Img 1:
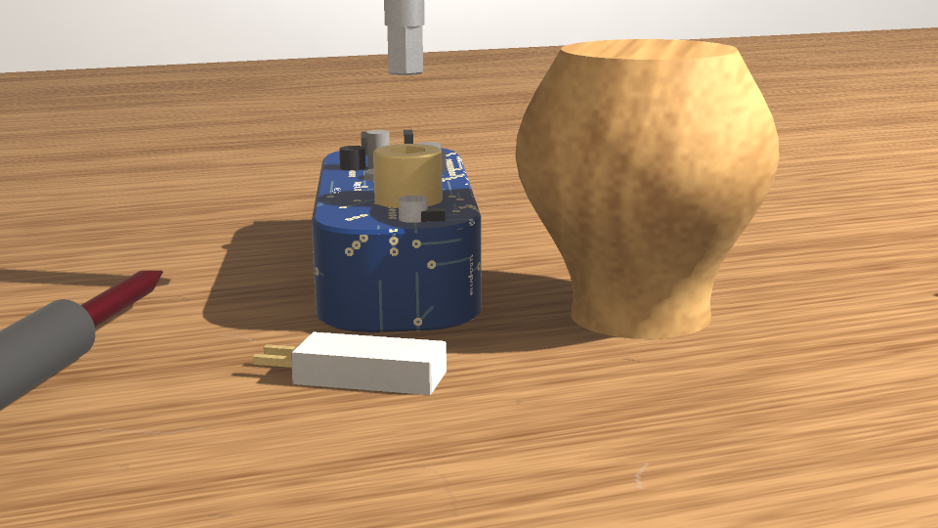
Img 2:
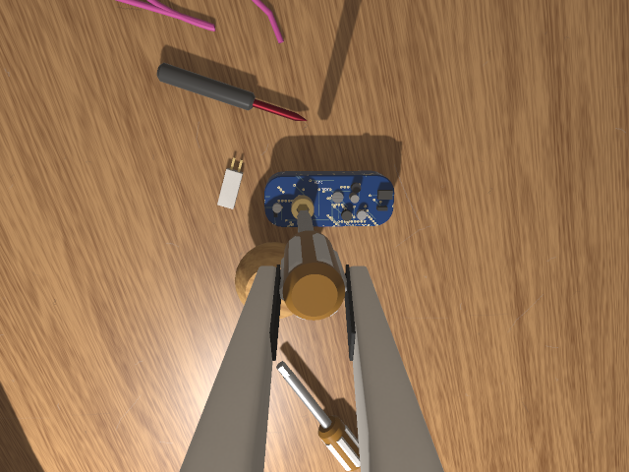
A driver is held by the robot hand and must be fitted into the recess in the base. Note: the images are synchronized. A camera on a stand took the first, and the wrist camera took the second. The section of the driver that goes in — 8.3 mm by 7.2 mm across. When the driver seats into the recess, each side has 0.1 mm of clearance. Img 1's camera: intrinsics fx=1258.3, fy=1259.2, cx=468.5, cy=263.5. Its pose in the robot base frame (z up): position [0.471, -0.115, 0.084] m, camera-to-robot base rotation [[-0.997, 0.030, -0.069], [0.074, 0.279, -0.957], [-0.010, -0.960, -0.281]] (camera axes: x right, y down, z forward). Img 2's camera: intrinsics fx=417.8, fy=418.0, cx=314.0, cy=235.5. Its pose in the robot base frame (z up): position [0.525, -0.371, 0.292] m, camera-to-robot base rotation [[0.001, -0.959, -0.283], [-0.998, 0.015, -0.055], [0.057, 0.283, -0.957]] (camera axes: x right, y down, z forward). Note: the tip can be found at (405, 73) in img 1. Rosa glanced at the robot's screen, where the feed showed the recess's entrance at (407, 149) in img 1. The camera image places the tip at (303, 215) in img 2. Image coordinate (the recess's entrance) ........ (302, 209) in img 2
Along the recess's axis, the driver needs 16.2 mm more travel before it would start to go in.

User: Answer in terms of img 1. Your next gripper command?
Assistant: It's lined up and straight, so push it straight in.
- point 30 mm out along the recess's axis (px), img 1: (404, 6)
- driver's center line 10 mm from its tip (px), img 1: (404, 24)
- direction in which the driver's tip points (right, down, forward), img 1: [0.01, 0.96, 0.28]
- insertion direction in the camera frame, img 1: [0.01, 0.96, 0.28]
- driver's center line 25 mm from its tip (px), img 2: (305, 226)
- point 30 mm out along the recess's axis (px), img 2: (304, 221)
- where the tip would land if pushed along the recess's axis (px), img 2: (303, 209)
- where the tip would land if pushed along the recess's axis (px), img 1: (407, 149)
